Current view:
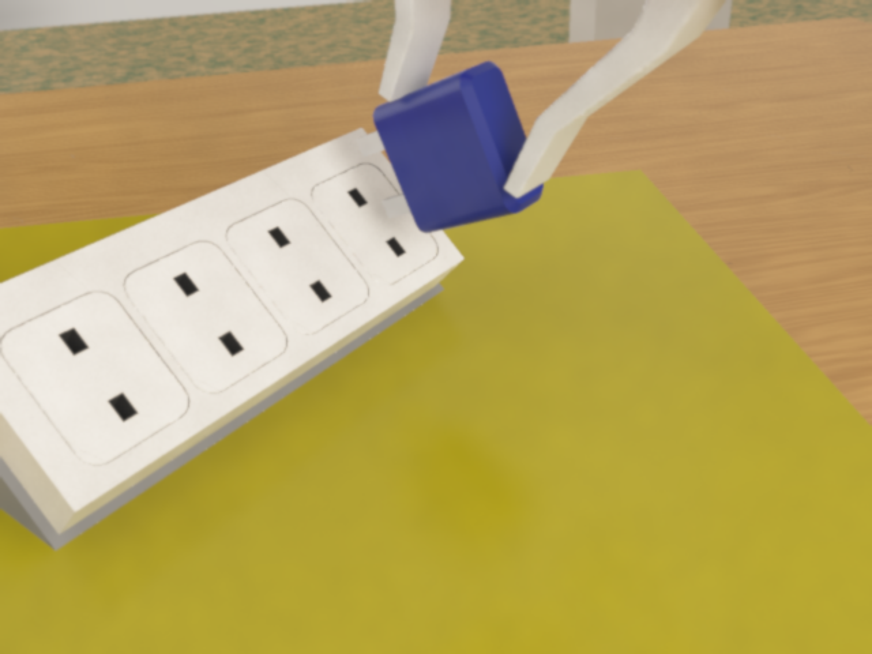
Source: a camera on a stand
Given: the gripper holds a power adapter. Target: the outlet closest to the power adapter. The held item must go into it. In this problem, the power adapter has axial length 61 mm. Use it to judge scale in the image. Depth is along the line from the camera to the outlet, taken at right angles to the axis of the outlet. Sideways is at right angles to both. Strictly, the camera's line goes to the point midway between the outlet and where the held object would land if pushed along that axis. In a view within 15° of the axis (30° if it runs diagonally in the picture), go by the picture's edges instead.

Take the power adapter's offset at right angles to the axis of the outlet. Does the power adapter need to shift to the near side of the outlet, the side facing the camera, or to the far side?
near

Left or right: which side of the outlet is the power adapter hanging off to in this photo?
left

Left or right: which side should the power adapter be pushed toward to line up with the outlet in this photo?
right

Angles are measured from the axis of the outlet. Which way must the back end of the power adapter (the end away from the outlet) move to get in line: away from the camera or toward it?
Away from the camera

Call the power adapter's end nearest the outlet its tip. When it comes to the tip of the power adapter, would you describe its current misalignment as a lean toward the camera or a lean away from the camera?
Away

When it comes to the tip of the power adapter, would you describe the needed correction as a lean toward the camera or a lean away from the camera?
Toward

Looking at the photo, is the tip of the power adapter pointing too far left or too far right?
It's pointing too far left.
